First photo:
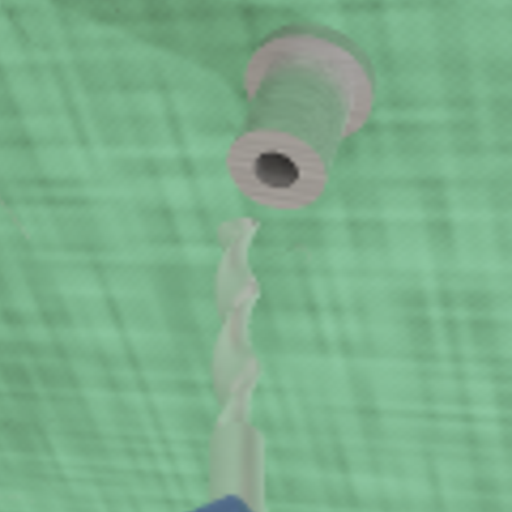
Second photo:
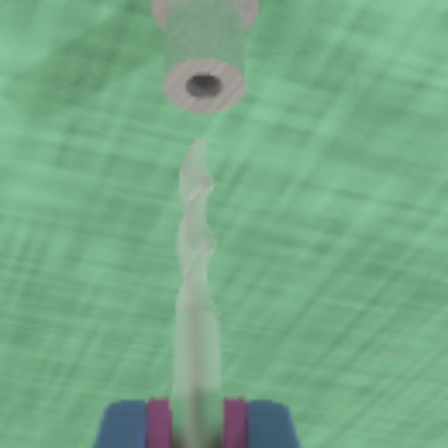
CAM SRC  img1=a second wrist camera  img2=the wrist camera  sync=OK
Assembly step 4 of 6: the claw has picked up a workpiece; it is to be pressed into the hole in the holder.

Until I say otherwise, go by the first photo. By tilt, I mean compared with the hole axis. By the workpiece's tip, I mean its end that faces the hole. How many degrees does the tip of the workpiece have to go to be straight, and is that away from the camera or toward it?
13°, toward the camera
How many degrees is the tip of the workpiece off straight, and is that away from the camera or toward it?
13°, away from the camera
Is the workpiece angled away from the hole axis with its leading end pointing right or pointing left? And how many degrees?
left, 13°
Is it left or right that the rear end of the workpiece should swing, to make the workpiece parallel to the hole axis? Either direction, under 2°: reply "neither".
left
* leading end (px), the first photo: x=238, y=226
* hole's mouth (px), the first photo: x=275, y=170
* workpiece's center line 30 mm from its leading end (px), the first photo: x=236, y=448
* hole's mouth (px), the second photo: x=204, y=86
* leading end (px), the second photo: x=196, y=150
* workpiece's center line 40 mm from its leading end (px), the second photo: x=196, y=413
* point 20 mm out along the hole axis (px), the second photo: x=202, y=220
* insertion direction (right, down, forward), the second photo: [0.01, -0.73, 0.68]
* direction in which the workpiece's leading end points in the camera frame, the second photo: [0.00, -0.49, 0.87]
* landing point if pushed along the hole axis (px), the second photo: x=197, y=92
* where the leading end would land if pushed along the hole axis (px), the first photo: x=263, y=167
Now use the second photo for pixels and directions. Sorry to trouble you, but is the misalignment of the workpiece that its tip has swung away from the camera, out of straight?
Yes
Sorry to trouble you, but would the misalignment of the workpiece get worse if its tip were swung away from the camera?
Yes
